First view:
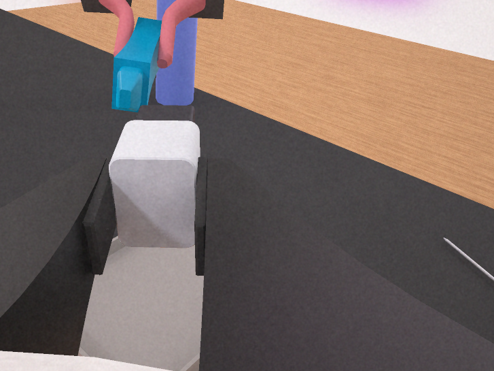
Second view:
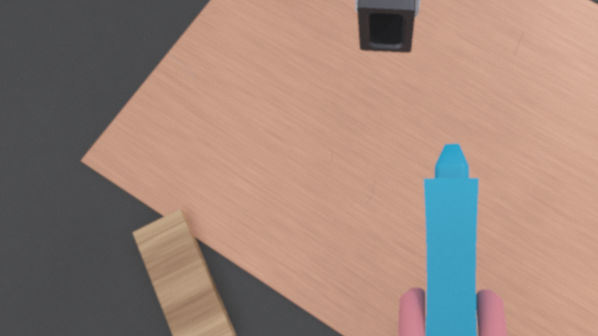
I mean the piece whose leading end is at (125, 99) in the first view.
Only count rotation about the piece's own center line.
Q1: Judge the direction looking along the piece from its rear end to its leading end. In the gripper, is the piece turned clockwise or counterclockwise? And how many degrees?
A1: 6° counterclockwise
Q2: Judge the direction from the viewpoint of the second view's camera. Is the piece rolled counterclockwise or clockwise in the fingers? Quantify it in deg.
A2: 6° counterclockwise
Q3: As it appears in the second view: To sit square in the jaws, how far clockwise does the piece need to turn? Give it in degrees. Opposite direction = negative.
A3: 6
